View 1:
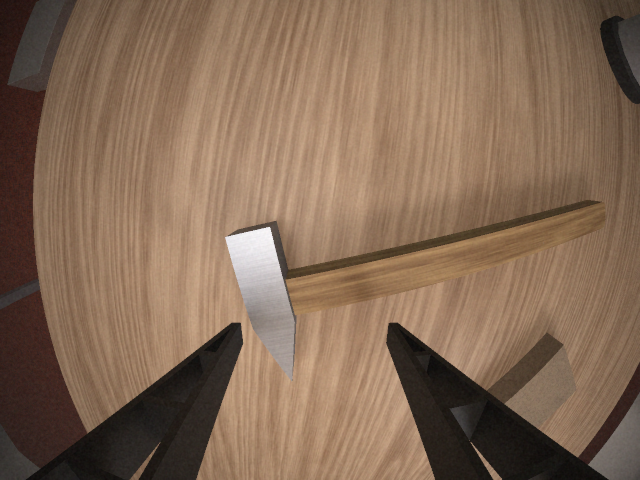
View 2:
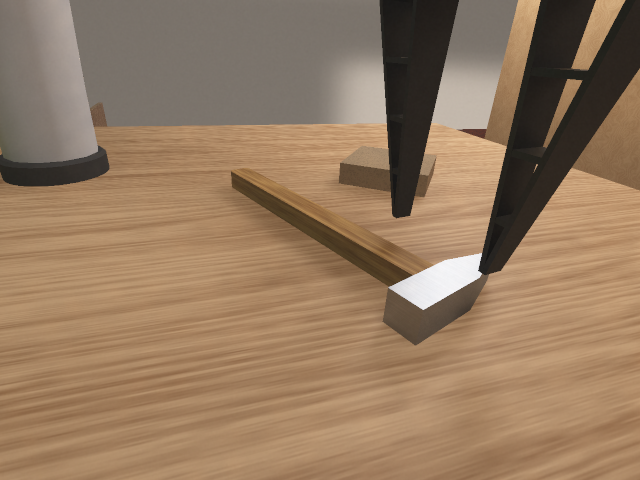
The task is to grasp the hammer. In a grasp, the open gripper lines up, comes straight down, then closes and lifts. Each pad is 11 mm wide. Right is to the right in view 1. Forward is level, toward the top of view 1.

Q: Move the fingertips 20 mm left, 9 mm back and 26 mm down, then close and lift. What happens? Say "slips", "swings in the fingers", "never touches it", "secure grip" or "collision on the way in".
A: secure grip

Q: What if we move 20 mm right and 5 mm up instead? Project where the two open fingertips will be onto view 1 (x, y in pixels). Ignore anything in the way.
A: [283, 340] and [430, 335]

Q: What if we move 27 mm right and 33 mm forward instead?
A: [298, 265] and [450, 264]

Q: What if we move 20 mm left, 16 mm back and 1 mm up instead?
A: [208, 358] and [344, 364]

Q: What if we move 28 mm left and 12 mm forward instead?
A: [183, 306] and [327, 311]

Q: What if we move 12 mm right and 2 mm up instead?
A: [267, 336] and [413, 333]
